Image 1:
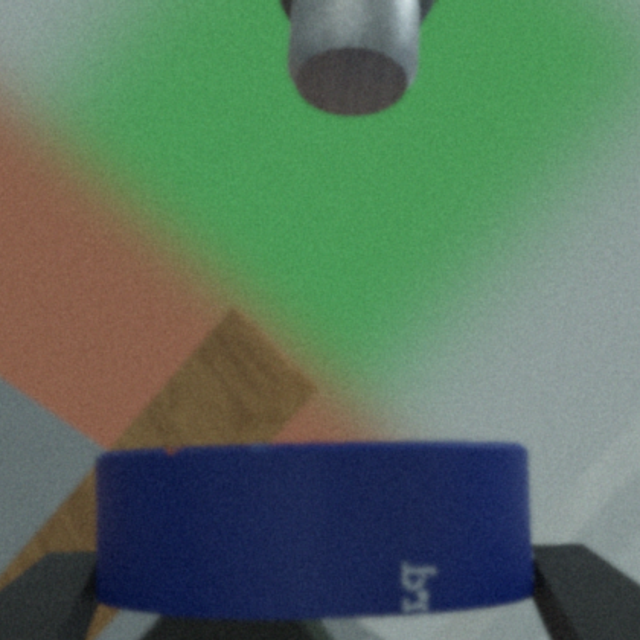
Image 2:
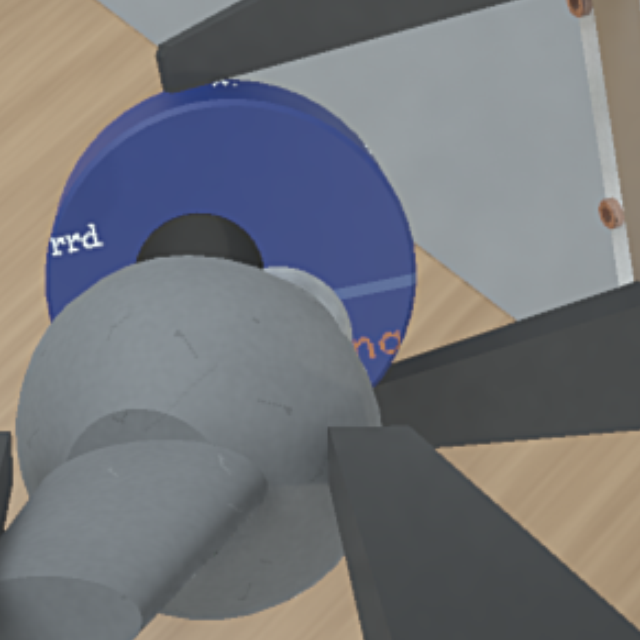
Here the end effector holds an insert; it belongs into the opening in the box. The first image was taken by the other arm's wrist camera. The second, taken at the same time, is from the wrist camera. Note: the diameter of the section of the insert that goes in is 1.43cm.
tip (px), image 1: (351, 83)
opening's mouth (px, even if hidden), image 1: (324, 449)
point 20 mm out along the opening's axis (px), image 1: (319, 277)
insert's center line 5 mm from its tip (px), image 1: (353, 45)
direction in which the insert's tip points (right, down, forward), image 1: [-0.09, 0.94, -0.34]
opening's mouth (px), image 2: (199, 276)
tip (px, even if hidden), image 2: (287, 328)
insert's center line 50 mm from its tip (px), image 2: (135, 508)
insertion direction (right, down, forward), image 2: [0.08, -0.28, 0.96]
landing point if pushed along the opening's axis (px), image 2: (264, 233)
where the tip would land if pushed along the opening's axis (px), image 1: (361, 446)

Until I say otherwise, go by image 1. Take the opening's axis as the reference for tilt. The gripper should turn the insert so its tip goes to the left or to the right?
So the tip goes to the right.

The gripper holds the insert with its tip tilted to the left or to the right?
The tip is tilted to the left.

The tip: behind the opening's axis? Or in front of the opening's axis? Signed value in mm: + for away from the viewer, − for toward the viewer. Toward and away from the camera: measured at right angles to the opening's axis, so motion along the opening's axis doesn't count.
-9

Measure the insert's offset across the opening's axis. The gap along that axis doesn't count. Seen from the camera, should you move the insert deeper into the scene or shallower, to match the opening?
Deeper

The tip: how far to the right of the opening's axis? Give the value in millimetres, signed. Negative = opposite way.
4

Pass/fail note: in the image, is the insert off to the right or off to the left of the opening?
Off to the right

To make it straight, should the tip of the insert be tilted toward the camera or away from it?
The tip should be tilted 17° away from the camera.

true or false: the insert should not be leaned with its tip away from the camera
false

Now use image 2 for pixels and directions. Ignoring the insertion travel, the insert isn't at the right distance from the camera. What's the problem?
It's too close to the camera.

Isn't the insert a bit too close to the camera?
Yes
